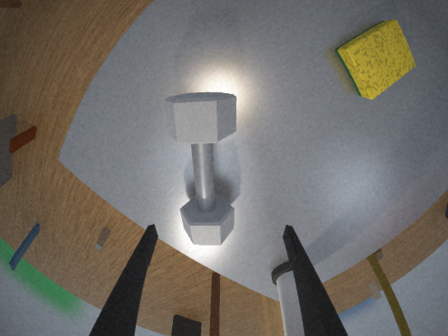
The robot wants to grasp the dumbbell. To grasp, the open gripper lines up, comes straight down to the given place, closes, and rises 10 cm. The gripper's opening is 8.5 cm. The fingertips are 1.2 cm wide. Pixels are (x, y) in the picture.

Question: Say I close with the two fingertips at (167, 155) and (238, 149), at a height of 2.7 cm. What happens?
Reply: It swings in the fingers, since they grip too far from its center of mass.
